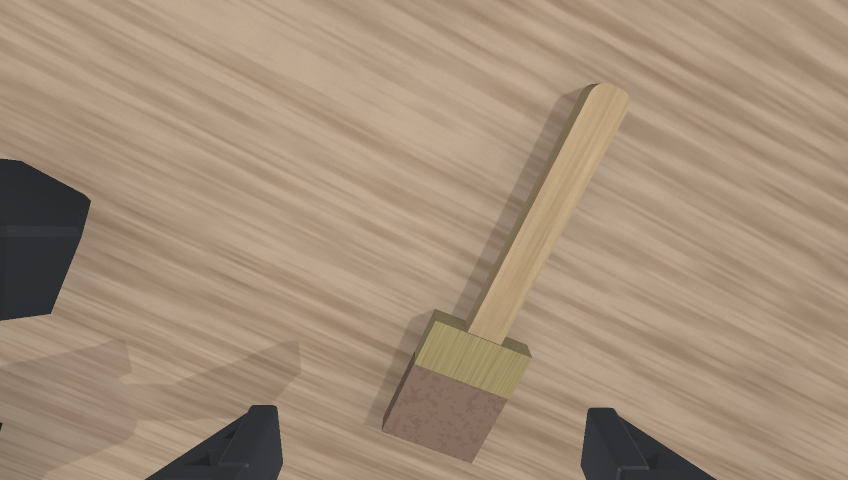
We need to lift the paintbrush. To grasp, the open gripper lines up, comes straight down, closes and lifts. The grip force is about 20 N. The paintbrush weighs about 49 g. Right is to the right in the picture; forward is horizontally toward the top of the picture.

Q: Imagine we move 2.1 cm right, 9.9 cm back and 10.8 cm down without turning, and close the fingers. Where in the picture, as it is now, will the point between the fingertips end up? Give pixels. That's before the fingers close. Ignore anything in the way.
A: (467, 446)

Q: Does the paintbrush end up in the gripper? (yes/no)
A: no
